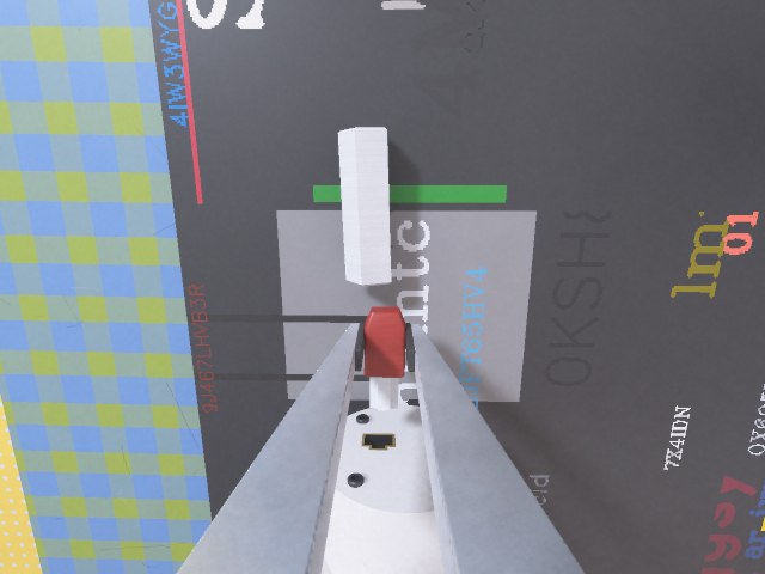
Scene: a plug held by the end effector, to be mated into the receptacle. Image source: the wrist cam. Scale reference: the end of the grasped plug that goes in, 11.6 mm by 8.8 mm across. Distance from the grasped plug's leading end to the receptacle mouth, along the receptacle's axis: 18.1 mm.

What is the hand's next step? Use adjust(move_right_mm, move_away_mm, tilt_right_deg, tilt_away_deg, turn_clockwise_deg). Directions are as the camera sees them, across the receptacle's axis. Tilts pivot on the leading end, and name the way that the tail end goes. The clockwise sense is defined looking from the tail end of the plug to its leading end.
adjust(-2.1, 2.0, 0, -3, 0)
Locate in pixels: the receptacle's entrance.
[378, 440]
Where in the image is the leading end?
[383, 405]
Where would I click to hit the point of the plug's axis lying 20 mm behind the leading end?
[384, 359]
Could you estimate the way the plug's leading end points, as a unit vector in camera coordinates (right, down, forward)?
[-0.02, 0.98, 0.19]
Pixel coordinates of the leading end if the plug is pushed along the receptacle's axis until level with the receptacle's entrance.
[383, 442]
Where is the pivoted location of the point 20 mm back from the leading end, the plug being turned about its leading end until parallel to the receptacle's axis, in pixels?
[384, 360]
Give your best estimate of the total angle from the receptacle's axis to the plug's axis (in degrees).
3
